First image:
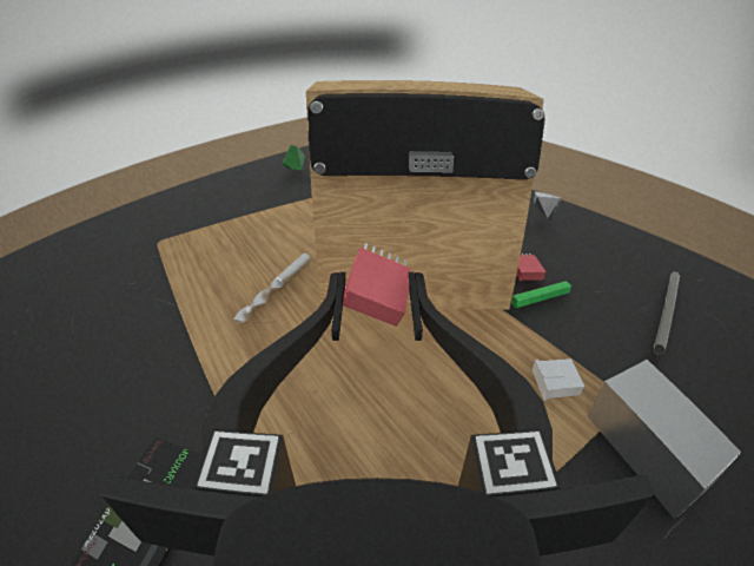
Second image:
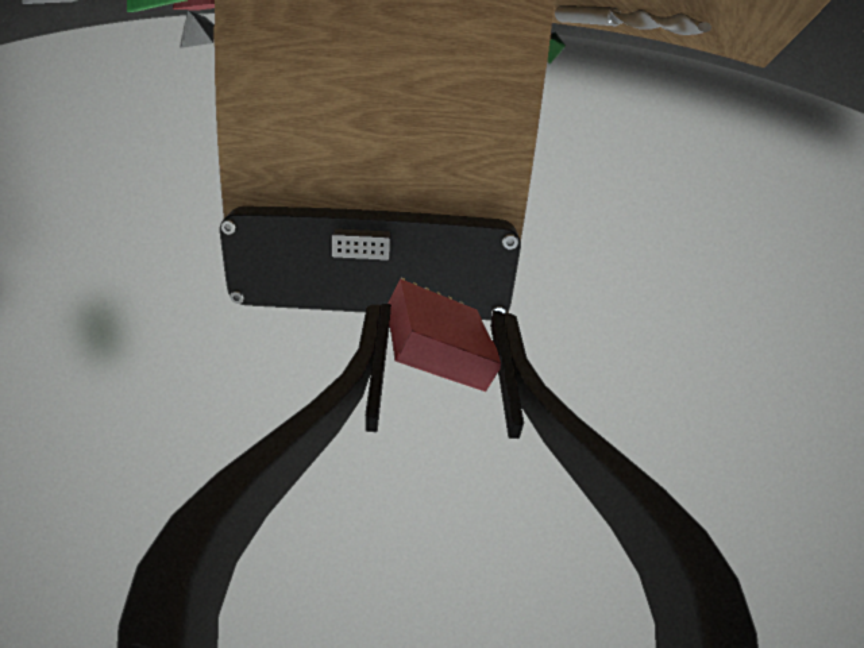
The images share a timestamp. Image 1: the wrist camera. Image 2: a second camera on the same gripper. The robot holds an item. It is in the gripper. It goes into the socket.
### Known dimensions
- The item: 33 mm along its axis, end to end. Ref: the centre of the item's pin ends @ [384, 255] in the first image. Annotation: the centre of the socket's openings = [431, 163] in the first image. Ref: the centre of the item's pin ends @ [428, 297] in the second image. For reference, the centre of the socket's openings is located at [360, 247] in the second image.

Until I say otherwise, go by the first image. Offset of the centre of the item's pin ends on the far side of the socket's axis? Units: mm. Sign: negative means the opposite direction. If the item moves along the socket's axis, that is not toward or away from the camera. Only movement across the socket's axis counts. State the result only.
12

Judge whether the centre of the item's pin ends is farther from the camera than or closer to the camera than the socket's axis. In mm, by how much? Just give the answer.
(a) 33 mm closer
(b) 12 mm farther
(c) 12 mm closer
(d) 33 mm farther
b

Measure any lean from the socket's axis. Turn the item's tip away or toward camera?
away

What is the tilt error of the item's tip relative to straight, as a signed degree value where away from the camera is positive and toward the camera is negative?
-4°

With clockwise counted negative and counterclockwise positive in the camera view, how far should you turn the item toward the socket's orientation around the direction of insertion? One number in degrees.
+23°

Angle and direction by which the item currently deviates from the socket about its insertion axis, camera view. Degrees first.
23° clockwise

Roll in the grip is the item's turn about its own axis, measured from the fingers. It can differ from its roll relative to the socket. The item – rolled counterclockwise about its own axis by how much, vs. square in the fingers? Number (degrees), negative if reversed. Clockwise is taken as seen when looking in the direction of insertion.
-22
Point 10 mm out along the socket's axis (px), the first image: [434, 169]
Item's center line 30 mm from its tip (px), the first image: [374, 303]
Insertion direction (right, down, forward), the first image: [0.00, -0.55, 0.83]
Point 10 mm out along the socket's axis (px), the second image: [357, 257]
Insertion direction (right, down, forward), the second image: [0.00, -0.53, 0.85]
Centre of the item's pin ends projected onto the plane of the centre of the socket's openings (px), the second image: [429, 210]
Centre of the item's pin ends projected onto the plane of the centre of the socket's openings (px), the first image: [382, 193]
